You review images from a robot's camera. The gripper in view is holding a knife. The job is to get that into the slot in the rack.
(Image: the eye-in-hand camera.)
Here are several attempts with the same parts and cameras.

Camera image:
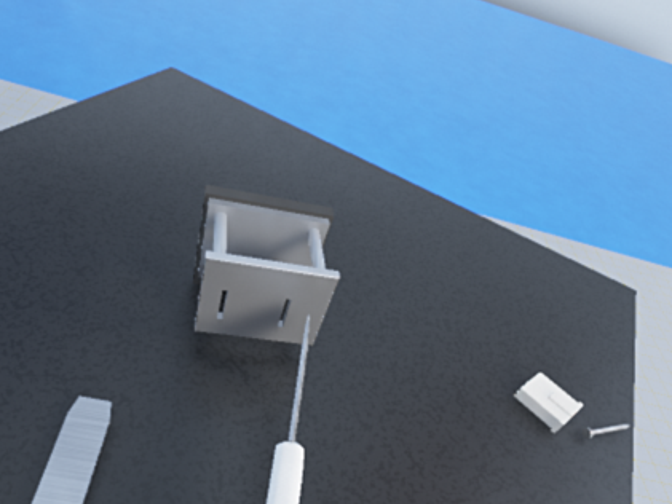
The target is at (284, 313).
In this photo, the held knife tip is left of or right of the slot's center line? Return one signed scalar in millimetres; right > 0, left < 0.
9
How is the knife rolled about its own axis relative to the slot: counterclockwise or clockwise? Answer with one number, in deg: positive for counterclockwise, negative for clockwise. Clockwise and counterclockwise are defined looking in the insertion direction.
13
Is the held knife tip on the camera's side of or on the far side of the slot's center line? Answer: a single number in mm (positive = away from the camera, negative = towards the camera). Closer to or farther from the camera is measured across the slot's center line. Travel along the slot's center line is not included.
-3
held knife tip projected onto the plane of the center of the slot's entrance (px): (305, 306)
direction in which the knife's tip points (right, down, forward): [0.12, -0.75, 0.65]

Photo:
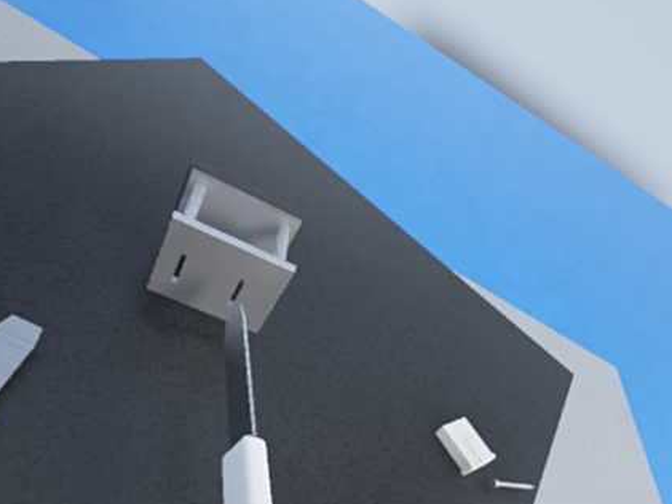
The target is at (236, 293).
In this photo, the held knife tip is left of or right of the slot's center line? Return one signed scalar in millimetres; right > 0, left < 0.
1
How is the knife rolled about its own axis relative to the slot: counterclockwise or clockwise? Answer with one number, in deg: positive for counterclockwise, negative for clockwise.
-8
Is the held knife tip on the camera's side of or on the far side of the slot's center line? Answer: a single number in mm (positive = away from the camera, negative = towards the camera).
-7
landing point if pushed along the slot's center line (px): (241, 279)
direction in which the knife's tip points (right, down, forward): [-0.11, -0.78, 0.61]

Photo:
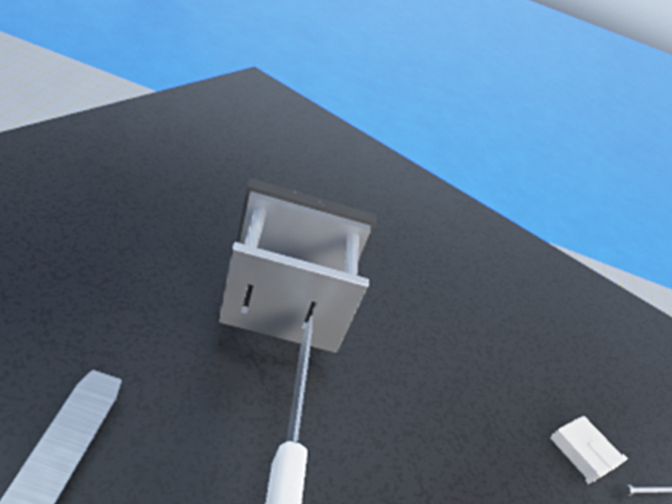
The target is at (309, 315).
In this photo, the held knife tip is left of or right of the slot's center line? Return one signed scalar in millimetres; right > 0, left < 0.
0
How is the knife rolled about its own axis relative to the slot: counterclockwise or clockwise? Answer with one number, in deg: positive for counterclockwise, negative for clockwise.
0
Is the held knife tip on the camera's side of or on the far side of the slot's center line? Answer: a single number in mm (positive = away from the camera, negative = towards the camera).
0
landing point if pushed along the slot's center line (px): (309, 315)
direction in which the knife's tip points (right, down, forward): [0.12, -0.75, 0.65]

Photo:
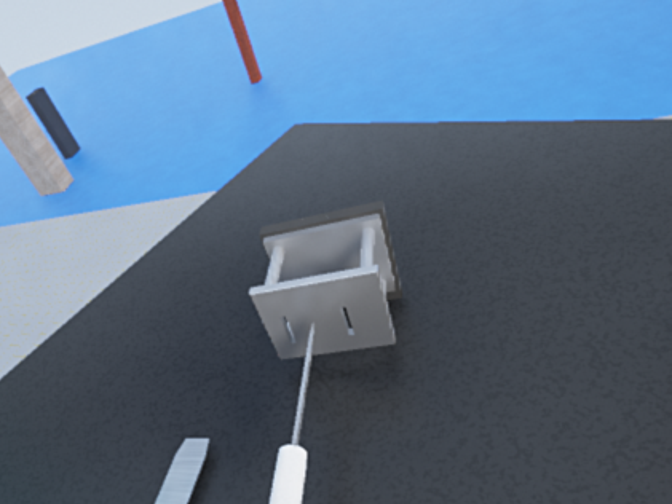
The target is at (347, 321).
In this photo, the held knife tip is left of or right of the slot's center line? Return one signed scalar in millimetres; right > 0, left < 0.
-13
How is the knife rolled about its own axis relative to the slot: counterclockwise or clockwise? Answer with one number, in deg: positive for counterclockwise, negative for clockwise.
-19
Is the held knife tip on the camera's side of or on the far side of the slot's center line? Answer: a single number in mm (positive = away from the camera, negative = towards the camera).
0
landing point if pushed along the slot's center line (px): (314, 317)
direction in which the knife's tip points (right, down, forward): [0.14, -0.72, 0.68]

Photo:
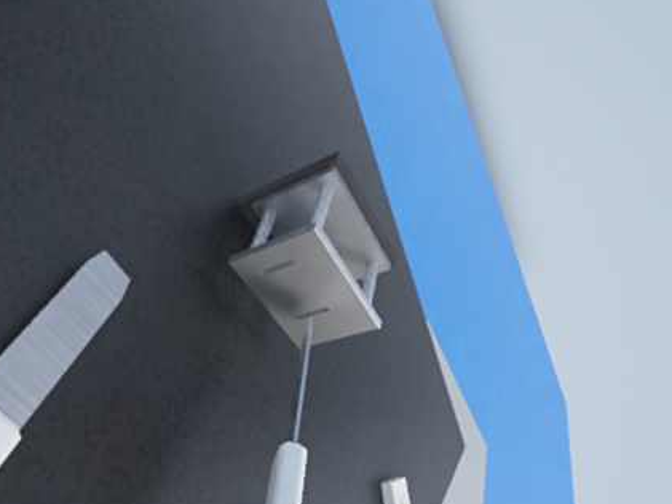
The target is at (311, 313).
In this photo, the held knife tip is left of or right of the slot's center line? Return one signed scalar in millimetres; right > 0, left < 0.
0
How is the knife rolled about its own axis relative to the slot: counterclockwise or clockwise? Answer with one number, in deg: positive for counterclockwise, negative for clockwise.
44
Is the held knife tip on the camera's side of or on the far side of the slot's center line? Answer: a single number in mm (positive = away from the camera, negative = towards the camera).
0
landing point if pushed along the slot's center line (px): (311, 313)
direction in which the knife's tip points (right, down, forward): [0.12, -0.75, 0.65]

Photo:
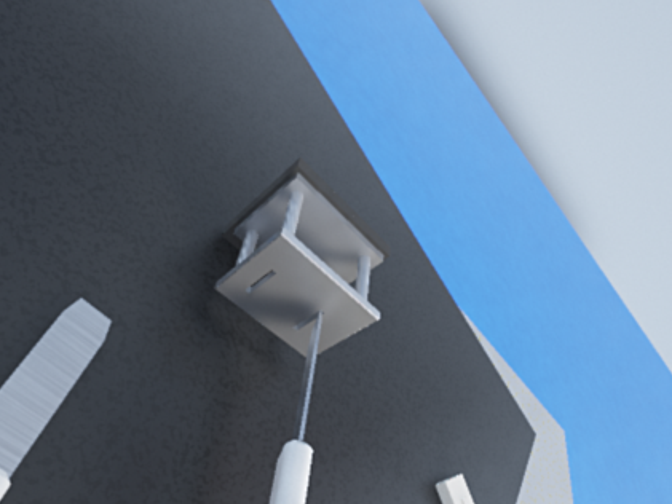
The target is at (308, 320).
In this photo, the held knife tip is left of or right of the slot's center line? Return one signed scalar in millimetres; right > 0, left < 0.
3
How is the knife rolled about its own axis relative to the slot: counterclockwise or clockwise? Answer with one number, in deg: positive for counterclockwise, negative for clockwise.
30
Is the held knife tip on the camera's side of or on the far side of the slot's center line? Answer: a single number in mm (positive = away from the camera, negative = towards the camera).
-4
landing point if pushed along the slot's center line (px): (317, 315)
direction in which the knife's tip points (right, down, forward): [0.15, -0.77, 0.62]

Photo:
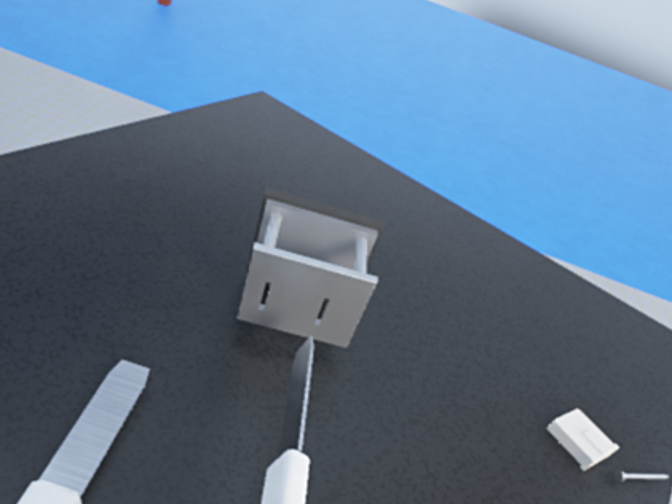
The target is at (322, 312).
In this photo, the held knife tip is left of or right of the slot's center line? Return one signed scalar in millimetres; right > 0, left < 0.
-5
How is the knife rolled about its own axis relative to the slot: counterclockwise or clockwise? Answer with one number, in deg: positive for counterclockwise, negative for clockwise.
-17
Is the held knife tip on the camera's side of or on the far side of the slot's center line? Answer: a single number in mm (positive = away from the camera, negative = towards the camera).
1
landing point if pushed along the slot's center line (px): (308, 311)
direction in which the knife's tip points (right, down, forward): [0.11, -0.69, 0.72]

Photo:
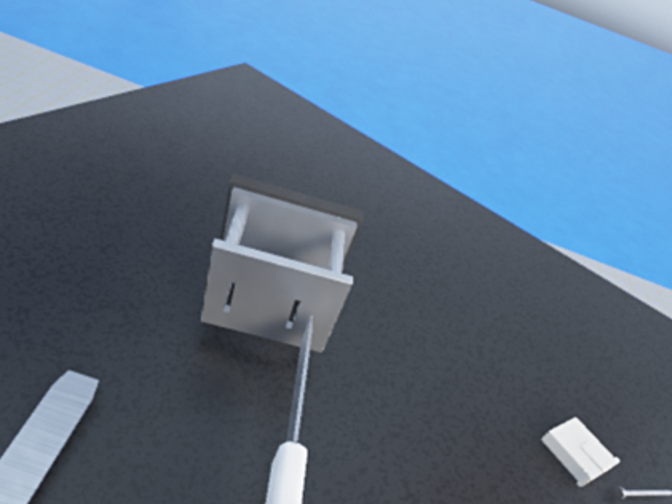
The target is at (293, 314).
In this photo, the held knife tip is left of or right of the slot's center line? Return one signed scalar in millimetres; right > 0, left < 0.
6
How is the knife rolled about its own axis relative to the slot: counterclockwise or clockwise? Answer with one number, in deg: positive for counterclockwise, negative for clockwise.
0
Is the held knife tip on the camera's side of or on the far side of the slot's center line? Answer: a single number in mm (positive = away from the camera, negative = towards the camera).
3
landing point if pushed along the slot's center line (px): (308, 323)
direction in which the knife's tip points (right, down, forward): [0.12, -0.75, 0.65]
